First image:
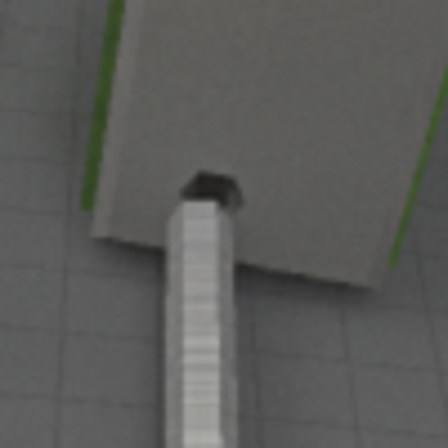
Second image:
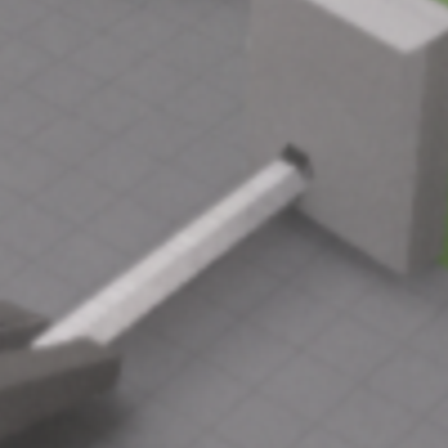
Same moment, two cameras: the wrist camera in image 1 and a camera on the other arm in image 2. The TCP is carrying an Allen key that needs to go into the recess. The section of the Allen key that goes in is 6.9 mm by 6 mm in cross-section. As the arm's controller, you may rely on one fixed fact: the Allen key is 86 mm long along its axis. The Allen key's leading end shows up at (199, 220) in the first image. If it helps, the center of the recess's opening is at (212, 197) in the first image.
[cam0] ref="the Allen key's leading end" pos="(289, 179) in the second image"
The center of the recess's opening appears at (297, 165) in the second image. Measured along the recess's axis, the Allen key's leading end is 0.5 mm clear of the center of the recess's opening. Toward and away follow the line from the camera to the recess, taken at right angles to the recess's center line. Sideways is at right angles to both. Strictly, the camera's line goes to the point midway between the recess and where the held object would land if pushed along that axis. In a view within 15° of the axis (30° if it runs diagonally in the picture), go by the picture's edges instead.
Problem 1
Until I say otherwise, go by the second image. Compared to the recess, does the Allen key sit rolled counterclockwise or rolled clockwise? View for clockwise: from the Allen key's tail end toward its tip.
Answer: Counterclockwise

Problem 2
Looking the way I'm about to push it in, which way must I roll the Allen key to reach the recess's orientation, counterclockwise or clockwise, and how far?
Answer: Clockwise, 8.8°.

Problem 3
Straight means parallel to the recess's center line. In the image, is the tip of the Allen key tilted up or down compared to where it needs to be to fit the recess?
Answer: up

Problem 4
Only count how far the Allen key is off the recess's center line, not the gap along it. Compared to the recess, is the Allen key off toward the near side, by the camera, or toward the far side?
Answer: Toward the far side, 2.9 mm.

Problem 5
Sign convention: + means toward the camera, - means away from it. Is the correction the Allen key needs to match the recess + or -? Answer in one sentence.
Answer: The correction is +.

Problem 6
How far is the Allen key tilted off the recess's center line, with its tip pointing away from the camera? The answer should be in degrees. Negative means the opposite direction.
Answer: 3.6

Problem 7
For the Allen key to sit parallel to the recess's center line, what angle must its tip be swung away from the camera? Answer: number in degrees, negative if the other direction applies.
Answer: -3.6
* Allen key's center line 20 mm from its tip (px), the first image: (200, 341)
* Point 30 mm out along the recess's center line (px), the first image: (184, 380)
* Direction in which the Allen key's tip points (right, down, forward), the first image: [0.00, -0.77, 0.64]
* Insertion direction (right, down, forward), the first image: [0.10, -0.75, 0.65]
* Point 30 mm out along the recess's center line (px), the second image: (150, 253)
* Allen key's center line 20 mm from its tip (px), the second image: (204, 245)
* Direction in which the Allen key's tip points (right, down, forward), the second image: [0.68, -0.42, 0.60]
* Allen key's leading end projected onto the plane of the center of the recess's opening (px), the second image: (291, 178)
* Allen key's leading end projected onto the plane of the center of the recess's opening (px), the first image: (200, 218)

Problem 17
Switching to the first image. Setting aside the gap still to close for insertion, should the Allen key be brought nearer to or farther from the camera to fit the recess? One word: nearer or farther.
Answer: nearer

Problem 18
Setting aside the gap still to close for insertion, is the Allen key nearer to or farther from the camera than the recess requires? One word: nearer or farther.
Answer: farther
